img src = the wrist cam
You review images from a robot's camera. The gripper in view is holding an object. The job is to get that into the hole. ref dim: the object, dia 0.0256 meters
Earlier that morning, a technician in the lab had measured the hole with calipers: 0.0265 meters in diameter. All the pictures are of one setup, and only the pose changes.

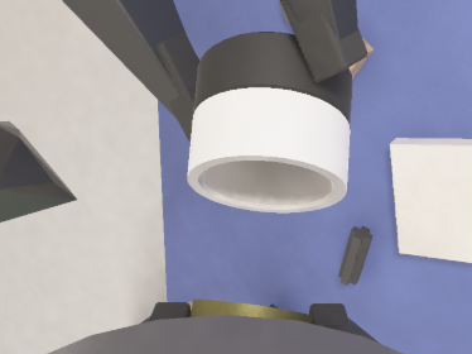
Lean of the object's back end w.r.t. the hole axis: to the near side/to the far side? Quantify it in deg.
4 degrees to the far side

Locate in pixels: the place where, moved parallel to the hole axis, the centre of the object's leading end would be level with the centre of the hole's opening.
(261, 199)

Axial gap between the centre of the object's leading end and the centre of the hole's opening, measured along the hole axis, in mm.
23.9 mm

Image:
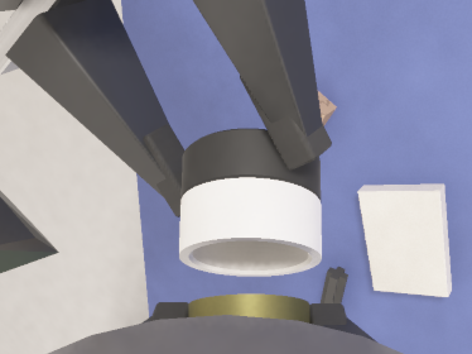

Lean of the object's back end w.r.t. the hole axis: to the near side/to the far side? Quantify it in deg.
1 degree to the far side

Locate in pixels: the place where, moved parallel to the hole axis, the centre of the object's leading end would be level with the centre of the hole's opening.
(250, 251)

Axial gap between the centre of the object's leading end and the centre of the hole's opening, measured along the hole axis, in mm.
11.8 mm

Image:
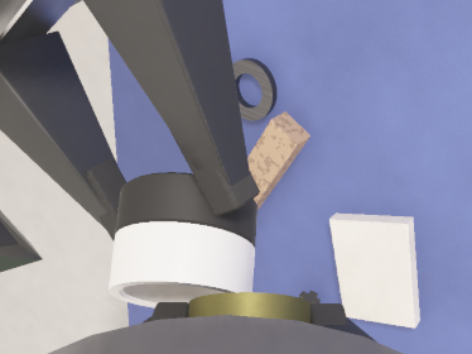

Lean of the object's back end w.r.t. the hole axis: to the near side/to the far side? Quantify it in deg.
0 degrees

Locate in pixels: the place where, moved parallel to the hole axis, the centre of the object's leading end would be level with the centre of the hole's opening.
(250, 293)

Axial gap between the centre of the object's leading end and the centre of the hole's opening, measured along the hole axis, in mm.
2.5 mm

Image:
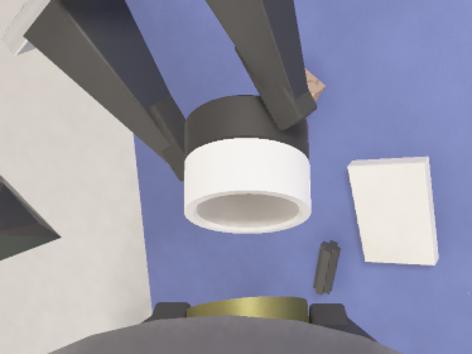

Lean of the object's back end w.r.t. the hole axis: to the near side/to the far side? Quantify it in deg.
2 degrees to the far side

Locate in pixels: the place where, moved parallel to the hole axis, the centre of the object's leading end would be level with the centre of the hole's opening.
(245, 185)

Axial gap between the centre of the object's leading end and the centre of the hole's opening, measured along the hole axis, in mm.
27.3 mm
